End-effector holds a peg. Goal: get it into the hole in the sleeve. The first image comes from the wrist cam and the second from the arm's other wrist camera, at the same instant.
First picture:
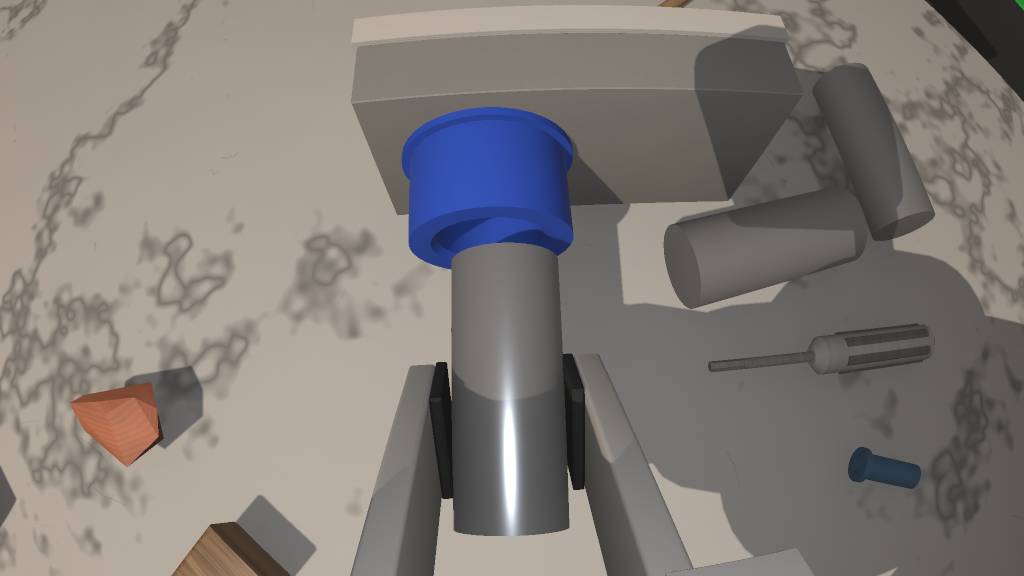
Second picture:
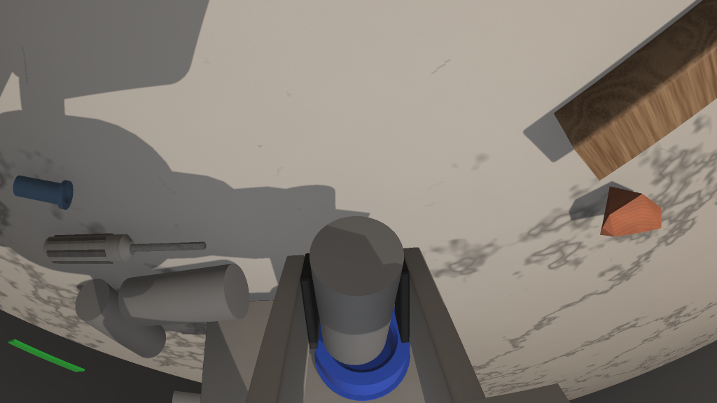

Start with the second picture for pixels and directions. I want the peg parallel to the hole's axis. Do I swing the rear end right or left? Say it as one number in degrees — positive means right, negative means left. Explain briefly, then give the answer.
Tip at (354, 335)
50 mm back along its center line: (356, 268)
If it were straight, that would be at (350, 272)
The difference has a component of 5.6 px right
At about 3.78 px/mm, that's 5.6 / 3.78 = 1.5 mm
Its rear end leans asin(1.5 / 50) = 2° that way, so its tip points left
So: -2
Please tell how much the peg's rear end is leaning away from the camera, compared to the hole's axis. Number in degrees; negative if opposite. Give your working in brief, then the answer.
If it were straight, the peg would be seen about 19° from end-on
It's seen about 21° from end-on
Its rear end leans 21 - 19 = 2° away from the camera, so its tip points towards the camera
So: 2
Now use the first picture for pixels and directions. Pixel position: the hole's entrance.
(491, 243)
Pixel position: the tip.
(504, 262)
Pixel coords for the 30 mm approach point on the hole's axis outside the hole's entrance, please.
(497, 375)
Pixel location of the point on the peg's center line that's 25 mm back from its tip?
(507, 374)
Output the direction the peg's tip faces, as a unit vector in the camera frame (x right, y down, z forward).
[-0.03, -0.95, 0.30]
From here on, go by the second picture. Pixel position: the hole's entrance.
(362, 338)
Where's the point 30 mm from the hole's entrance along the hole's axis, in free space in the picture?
(361, 308)
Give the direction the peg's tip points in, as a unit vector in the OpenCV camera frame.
[-0.02, 0.64, 0.77]
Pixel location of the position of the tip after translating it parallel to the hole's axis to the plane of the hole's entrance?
(354, 339)
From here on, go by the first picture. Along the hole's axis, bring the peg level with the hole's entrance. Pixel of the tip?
(503, 242)
